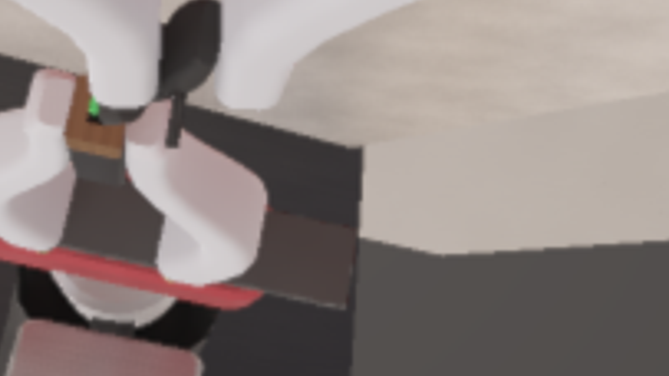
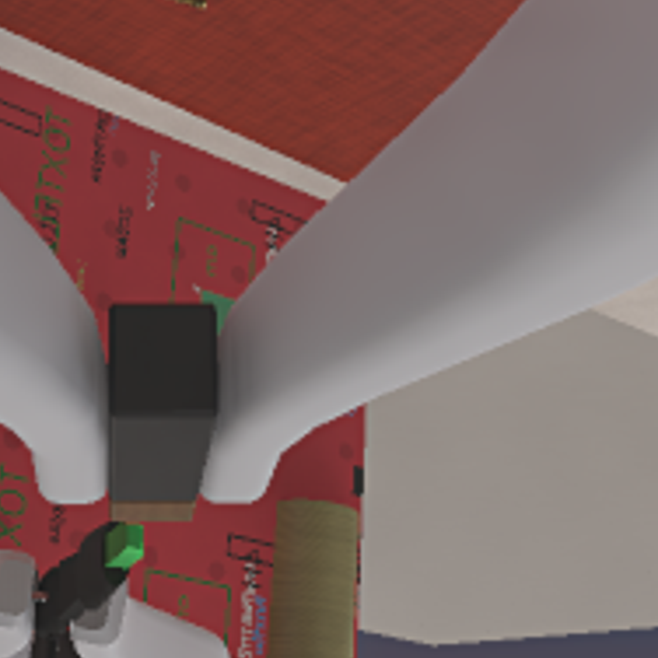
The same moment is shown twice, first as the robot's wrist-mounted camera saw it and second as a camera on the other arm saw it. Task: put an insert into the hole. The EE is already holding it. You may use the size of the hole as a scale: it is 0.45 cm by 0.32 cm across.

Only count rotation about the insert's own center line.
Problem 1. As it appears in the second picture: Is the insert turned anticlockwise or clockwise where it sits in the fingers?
anticlockwise
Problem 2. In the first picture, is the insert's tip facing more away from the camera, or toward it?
away
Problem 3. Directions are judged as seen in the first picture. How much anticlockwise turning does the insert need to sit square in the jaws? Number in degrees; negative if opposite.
9
